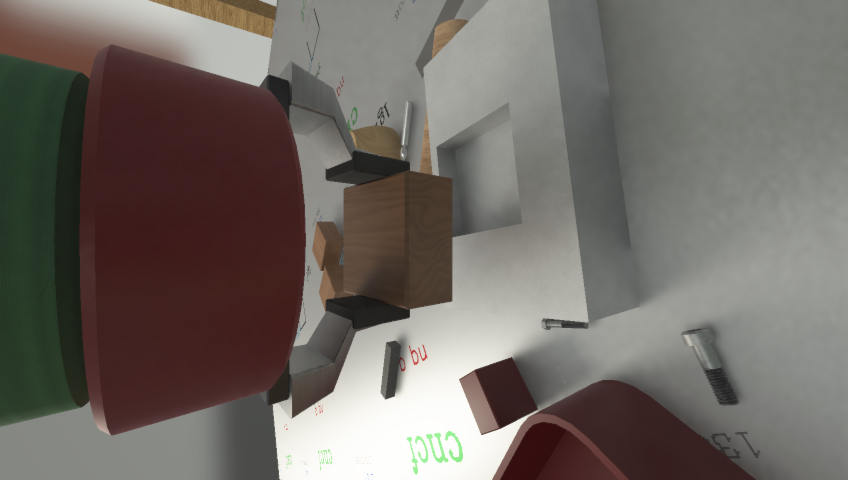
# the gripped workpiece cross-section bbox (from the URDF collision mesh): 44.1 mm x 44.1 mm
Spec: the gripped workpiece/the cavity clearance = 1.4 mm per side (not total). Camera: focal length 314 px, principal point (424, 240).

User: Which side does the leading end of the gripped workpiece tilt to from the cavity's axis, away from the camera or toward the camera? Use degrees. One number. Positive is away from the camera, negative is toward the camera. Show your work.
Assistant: Leading end at (415, 240)
20 mm back along its center line: (373, 240)
If it were straight, that would be at (370, 240)
The difference has a component of 2.7 px toward the camera
At about 1.17 px/mm, that's 2.7 / 1.17 = 2.3 mm
Its back end leans asin(2.3 / 20) = 7° that way, so its leading end points away from the camera
Answer: 7
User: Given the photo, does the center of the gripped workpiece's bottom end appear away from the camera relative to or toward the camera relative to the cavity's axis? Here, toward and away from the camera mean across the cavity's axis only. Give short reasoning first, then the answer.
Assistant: Leading end at (415, 240), cavity at (472, 179)
Gap along the axis ≈ 24.8 mm
Pushed straight in, it lands at (461, 239)
Its miss has a component of 7.8 px away from the camera
Scale that way ≈ 1.5 px/mm
Offset = 7.8 / 1.5 = 5.2 mm
Answer: Away
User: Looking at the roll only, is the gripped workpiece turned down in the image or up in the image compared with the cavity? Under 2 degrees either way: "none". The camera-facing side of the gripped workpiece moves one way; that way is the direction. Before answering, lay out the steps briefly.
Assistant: Across its leading end, its midline runs from (415, 188) to (415, 291)
Matched to the cavity, that would run from (411, 190) to (419, 291)
So it's rolled about 7° down in the image
Answer: Down
